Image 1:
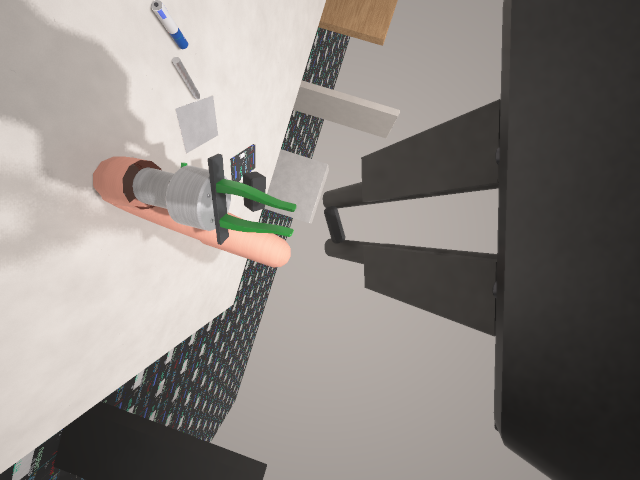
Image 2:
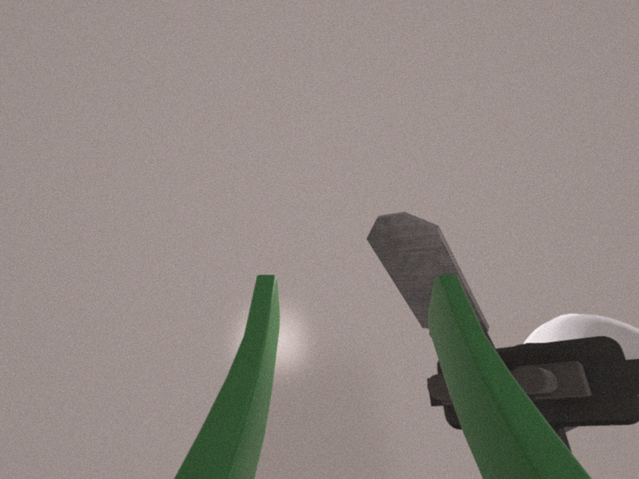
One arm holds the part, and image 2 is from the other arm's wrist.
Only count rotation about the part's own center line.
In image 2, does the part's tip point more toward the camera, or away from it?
toward
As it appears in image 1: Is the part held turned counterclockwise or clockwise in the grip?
counterclockwise
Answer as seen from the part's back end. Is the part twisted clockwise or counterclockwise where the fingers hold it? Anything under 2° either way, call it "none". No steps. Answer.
counterclockwise
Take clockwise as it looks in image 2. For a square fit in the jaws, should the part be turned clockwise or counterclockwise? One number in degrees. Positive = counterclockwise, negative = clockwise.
13.9
